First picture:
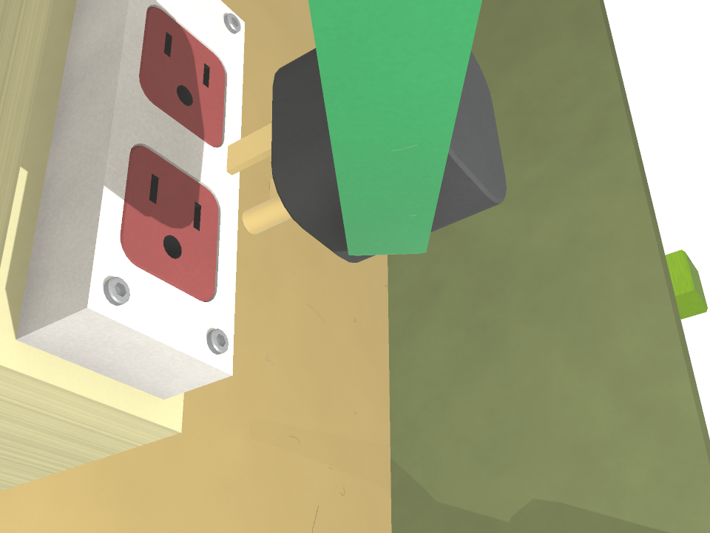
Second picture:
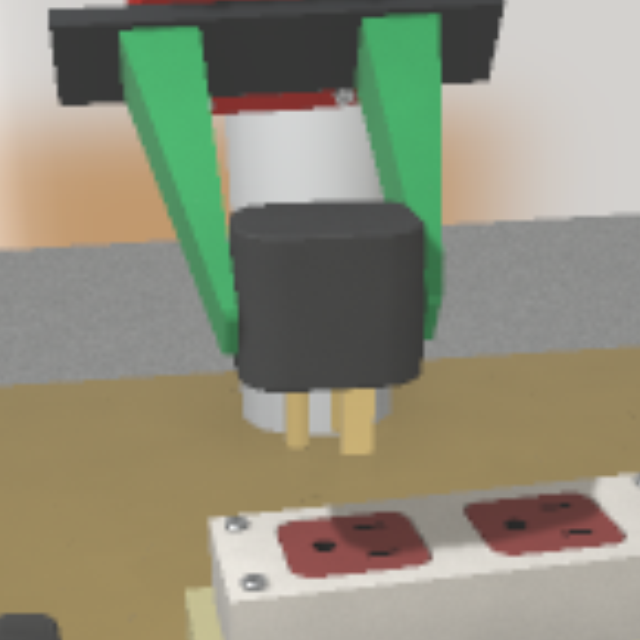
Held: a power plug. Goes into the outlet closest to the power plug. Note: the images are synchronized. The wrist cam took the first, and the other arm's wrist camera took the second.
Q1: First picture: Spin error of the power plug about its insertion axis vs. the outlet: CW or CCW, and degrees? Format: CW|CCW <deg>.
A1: CW 2
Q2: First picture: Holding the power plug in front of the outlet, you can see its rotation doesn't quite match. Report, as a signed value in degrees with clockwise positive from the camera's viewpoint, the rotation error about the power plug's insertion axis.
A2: +2 degrees
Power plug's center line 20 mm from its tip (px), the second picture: [326, 349]
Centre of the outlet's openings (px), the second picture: [352, 542]
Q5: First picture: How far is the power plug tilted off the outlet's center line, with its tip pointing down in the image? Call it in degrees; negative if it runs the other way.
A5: 0
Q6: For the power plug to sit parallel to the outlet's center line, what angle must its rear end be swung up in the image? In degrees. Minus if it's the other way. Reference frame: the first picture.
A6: 0
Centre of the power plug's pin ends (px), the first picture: [249, 199]
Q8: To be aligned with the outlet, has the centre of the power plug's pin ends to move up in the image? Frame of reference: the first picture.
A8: Yes
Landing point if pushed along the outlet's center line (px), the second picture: [329, 541]
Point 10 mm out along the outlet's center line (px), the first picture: [210, 205]
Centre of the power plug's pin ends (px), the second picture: [326, 443]
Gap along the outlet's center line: 22 mm
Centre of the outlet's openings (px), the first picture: [174, 223]
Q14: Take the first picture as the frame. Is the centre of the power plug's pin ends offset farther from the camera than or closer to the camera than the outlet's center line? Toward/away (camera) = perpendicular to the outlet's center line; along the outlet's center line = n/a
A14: Closer
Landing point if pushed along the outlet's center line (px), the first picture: [167, 237]
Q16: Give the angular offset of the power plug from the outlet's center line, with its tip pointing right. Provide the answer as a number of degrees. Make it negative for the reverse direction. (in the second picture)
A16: -1
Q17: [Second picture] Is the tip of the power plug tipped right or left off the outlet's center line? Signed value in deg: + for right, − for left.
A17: -1
